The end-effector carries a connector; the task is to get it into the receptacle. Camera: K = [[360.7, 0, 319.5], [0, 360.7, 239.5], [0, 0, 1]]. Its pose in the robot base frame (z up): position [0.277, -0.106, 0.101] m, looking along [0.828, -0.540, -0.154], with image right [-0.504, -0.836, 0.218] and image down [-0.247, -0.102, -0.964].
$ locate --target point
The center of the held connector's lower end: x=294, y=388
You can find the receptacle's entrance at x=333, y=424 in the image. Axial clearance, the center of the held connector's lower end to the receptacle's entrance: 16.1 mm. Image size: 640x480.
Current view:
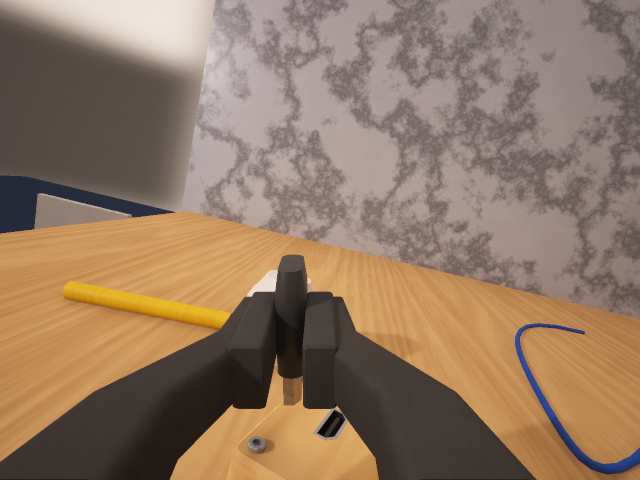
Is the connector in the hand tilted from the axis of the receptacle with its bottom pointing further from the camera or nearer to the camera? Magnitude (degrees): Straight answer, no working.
7° further

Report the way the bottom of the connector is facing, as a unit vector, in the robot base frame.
[-0.03, -0.24, -0.97]

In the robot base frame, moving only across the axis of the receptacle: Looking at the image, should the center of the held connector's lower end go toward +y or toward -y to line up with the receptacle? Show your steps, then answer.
Move to the right ≈ 13.6 mm, along [-0.62, -0.78, 0.00]
Move further from the camera ≈ 12.8 mm, along [0.78, -0.62, 0.00]
y: 13.6 × -0.78 + 12.8 × -0.62 = -18.5 mm
Final answer: -y

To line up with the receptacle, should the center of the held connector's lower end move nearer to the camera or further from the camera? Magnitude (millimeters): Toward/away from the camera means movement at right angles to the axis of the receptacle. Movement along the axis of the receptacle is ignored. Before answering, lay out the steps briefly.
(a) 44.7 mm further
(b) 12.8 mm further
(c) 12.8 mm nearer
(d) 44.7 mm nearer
Bottom at x=294, y=388, receptacle at x=333, y=424
Gap along the axis ≈ 16.1 mm
Pushed straight in, it lands at x=282, y=439
Its miss has a component of 28.7 px nearer to the camera
Scale that way ≈ 2.24 px/mm
Offset = 28.7 / 2.24 = 12.8 mm
Final answer: b

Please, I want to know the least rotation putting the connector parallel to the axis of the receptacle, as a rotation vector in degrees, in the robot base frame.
[14, -2, 0]

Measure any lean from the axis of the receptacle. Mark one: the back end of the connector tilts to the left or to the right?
left

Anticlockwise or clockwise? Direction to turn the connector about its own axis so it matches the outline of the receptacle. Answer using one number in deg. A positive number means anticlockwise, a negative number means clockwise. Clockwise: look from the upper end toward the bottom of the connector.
-25

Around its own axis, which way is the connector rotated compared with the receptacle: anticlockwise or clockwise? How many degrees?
25° anticlockwise

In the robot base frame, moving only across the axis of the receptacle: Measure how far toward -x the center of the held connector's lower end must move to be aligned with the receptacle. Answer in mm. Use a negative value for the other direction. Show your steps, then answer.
Move to the right ≈ 13.6 mm, along [-0.62, -0.78, 0.00]
Move further from the camera ≈ 12.8 mm, along [0.78, -0.62, 0.00]
x: 13.6 × -0.62 + 12.8 × 0.78 = 1.6 mm
Final answer: -1.6

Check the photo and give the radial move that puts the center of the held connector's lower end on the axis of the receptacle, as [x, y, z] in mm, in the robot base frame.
[1.6, -18.6, 0.0]
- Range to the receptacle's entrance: 12.8 cm
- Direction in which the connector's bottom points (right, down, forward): [0.00, 0.97, 0.25]
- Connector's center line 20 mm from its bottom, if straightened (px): x=309, y=321
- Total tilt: 14°
